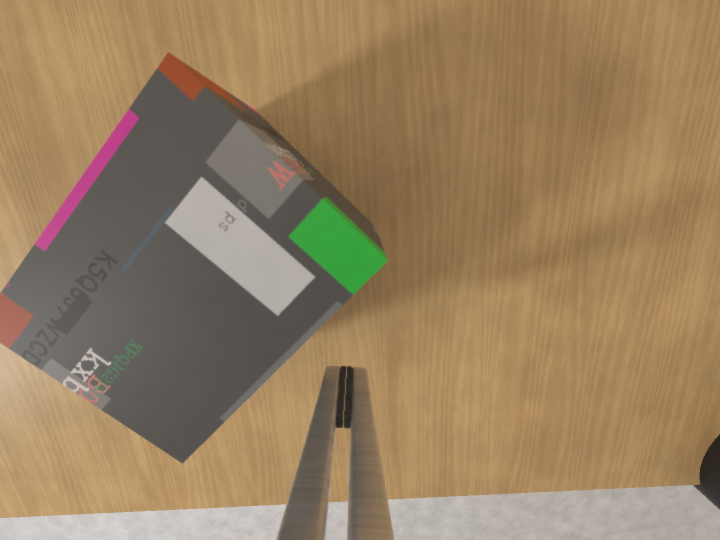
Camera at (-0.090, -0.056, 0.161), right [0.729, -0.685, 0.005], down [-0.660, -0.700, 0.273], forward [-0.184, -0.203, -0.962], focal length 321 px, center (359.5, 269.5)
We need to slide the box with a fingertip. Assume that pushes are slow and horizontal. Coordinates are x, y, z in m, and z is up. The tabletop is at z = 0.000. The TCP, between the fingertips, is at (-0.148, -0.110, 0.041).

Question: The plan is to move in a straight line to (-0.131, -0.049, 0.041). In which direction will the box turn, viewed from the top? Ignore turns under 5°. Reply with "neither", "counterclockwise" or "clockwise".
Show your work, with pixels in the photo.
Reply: The push goes from (346, 371) to (266, 243).
In the photo, it goes mostly up.
The center of mass is at (223, 265). Projected to the push's height, it's at (217, 268).
The push's line passes right of the center of mass.
Pushing up, right of the center of mass, turns it counterclockwise.
Answer: counterclockwise

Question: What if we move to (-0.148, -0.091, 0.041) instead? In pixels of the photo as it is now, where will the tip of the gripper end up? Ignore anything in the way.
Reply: (314, 341)

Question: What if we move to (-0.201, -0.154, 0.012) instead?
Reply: (334, 446)

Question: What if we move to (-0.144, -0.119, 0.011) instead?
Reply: (364, 344)
